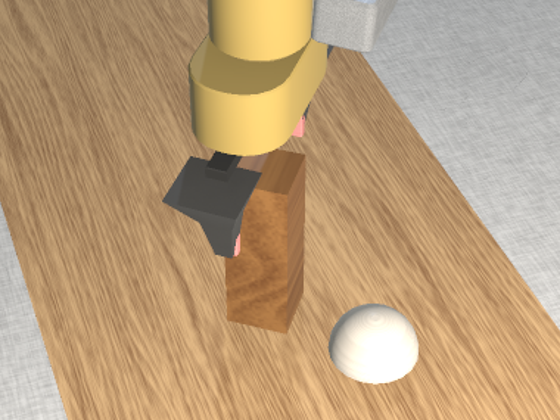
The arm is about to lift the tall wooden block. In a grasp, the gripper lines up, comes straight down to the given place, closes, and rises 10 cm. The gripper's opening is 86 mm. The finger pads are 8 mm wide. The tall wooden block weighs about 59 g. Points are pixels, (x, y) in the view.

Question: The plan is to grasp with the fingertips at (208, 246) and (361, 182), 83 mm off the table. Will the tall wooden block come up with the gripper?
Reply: No
